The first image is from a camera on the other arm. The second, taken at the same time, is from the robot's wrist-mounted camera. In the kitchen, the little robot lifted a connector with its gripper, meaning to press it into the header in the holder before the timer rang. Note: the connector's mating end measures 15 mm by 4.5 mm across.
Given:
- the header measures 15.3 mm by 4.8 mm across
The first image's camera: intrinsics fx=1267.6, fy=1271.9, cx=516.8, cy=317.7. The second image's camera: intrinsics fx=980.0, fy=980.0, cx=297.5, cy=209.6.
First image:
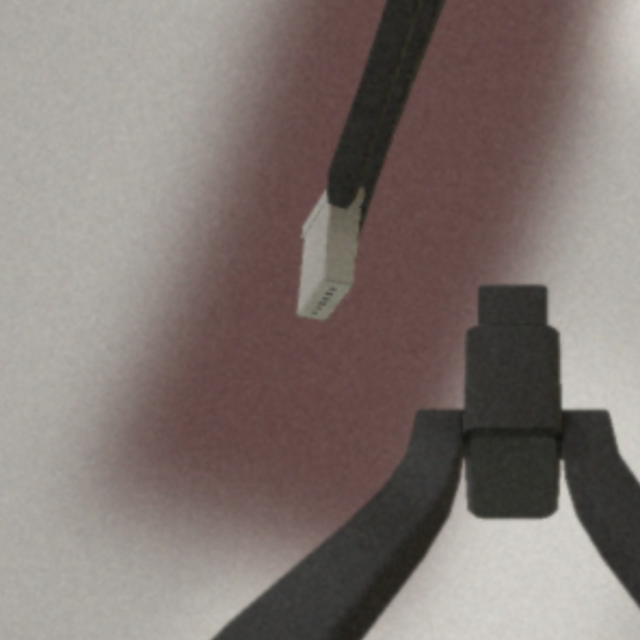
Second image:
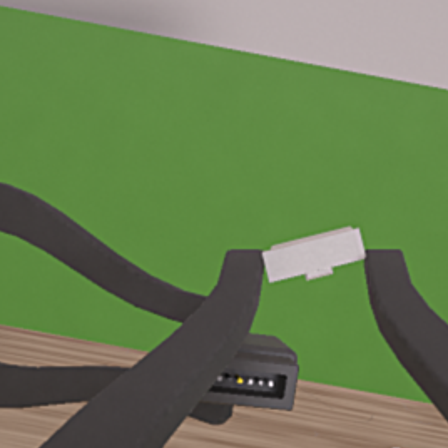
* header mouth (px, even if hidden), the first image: (512, 326)
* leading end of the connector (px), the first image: (324, 301)
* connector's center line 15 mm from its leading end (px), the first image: (332, 209)
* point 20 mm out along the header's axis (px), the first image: (512, 216)
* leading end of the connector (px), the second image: (314, 248)
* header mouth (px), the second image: (246, 383)
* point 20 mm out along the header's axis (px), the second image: (268, 409)
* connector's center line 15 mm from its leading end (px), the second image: (314, 255)
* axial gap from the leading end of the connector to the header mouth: 9.3 mm
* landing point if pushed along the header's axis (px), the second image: (301, 243)
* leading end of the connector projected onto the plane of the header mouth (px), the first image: (318, 353)
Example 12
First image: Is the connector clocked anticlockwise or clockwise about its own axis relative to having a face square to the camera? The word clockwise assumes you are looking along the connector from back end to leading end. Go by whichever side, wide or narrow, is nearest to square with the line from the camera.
anticlockwise
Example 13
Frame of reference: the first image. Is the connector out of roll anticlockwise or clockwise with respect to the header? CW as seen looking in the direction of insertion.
anticlockwise
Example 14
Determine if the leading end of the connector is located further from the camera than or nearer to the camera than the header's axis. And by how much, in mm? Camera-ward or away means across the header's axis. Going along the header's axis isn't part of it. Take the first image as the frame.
further, 9.1 mm
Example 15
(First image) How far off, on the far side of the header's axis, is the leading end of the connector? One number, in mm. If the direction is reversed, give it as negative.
9.1
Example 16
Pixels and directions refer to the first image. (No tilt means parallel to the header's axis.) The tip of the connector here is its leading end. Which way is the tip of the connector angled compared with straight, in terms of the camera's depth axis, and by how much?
Away from the camera, 14°
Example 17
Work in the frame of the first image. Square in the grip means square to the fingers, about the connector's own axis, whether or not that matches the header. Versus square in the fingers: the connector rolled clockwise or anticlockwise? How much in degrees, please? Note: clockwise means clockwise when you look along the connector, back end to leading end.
anticlockwise, 14°
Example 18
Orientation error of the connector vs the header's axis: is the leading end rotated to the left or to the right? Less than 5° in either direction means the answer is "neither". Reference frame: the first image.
neither
